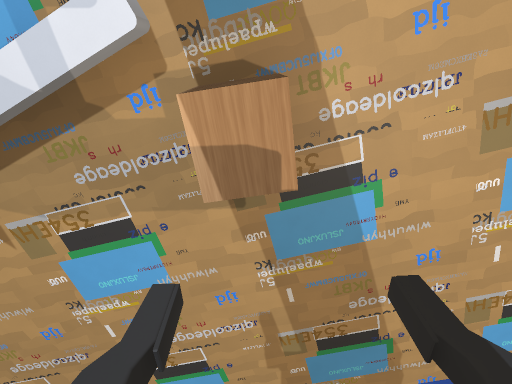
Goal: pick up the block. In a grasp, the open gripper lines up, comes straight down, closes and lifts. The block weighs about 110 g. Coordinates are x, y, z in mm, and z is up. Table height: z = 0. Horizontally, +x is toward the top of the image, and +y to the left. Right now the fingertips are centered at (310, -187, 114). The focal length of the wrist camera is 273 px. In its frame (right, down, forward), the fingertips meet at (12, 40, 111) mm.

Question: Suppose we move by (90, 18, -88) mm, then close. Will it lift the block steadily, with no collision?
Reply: No.

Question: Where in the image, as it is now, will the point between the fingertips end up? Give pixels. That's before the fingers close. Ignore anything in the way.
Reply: (242, 49)

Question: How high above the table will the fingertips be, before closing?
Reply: 26 mm
